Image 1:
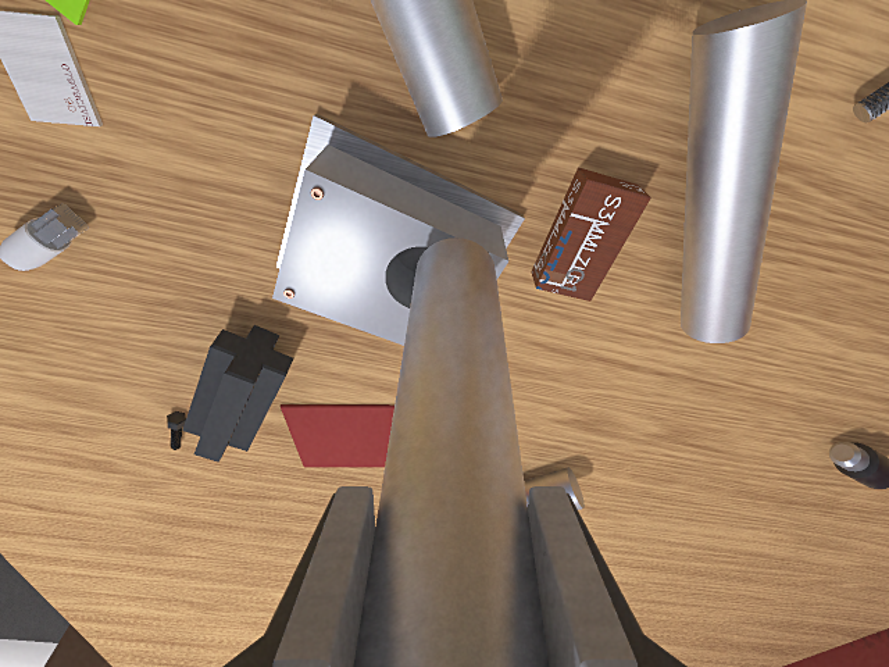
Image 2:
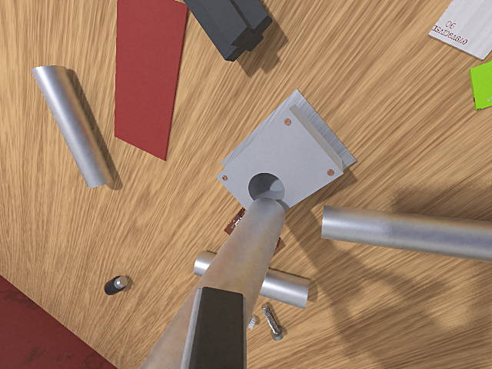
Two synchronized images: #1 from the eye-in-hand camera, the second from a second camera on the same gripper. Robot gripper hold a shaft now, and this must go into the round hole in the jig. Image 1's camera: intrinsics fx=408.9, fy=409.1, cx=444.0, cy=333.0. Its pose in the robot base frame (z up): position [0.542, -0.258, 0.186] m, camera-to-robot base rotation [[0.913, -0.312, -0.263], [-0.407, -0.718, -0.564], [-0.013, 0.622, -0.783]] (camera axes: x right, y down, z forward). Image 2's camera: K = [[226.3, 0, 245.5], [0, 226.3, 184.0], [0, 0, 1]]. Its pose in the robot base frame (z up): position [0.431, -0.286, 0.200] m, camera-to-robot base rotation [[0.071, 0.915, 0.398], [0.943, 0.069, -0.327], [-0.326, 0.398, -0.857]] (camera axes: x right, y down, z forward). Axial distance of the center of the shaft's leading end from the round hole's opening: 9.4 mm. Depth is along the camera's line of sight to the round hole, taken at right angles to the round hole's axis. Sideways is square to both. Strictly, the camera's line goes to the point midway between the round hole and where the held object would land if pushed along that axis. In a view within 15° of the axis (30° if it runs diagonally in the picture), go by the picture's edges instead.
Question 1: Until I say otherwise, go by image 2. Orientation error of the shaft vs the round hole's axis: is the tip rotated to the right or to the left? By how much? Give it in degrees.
Right, 1°
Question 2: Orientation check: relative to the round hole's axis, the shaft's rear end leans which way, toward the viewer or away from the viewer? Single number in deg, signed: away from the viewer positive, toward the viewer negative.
-1
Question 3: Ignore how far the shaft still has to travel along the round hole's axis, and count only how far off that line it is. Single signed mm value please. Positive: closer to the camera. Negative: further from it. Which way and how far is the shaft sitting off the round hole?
-12
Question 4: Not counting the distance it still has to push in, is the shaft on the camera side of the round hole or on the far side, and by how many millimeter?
On the far side, 12 mm.
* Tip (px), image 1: (455, 274)
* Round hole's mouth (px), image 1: (422, 280)
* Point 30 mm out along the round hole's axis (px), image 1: (417, 330)
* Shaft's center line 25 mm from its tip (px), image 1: (455, 319)
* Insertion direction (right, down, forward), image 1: [0.01, -0.62, 0.78]
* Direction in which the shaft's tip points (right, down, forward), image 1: [0.03, -0.63, 0.77]
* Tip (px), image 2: (267, 214)
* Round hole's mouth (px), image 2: (266, 190)
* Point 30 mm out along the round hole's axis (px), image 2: (253, 211)
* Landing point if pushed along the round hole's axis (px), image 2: (270, 208)
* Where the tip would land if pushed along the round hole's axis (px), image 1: (455, 261)
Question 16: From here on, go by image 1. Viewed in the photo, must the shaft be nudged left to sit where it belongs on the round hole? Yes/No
Yes
